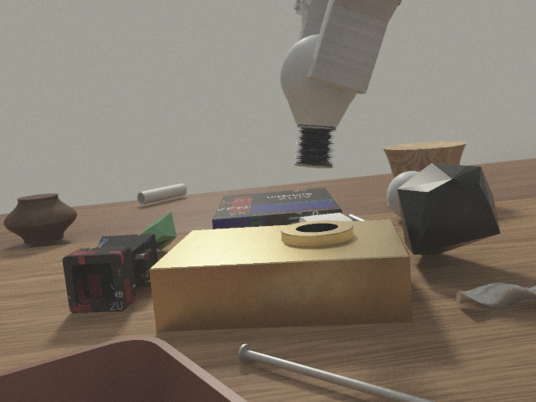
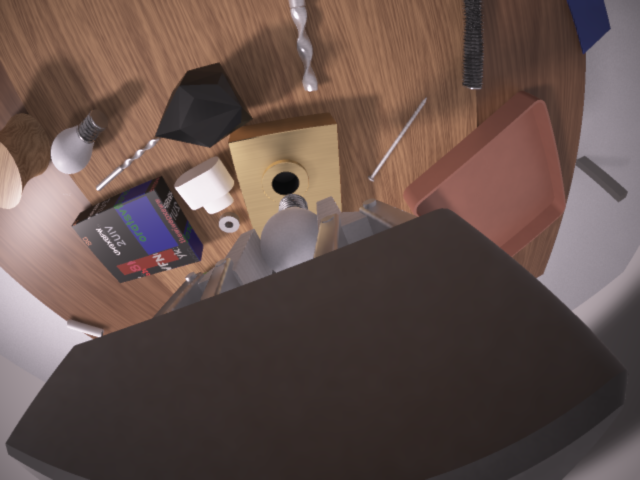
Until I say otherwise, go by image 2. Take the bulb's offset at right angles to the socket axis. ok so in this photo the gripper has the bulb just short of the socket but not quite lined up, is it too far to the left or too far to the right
too far to the right

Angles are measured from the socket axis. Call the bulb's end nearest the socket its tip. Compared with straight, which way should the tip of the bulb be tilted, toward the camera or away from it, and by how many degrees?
Toward the camera, 8°

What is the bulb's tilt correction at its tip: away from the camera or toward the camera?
The tip needs 8° toward the camera.

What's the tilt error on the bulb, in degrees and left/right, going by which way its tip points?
3° right
